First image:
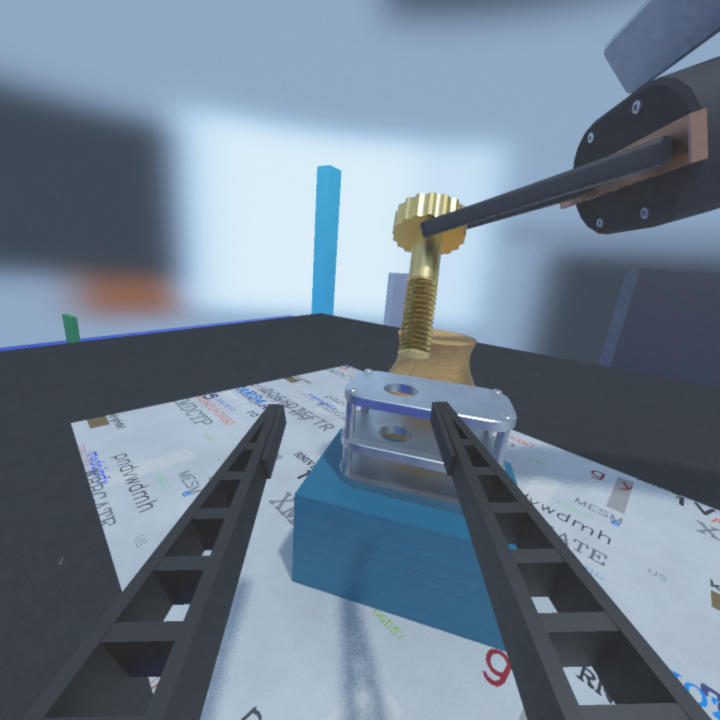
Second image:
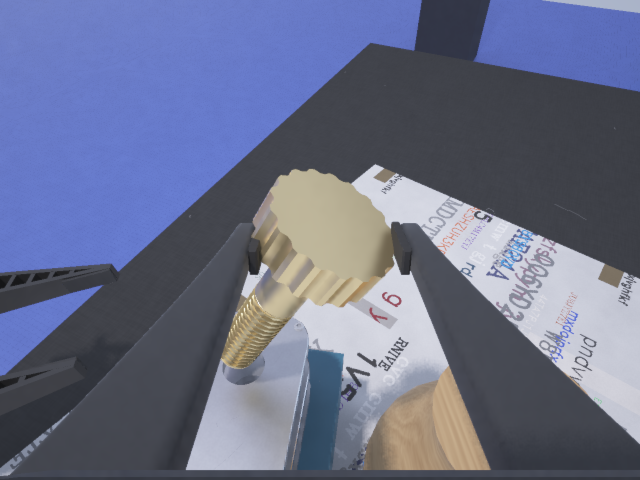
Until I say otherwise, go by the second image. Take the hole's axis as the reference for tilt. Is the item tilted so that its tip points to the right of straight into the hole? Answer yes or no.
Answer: no
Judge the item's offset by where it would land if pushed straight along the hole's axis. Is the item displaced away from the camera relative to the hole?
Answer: No
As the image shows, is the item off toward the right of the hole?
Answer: No
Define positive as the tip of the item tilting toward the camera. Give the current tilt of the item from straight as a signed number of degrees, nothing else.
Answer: -11.8
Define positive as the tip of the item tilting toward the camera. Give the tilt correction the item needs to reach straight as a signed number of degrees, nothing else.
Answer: 11.8
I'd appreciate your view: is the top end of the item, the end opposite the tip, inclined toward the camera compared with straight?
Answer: Yes
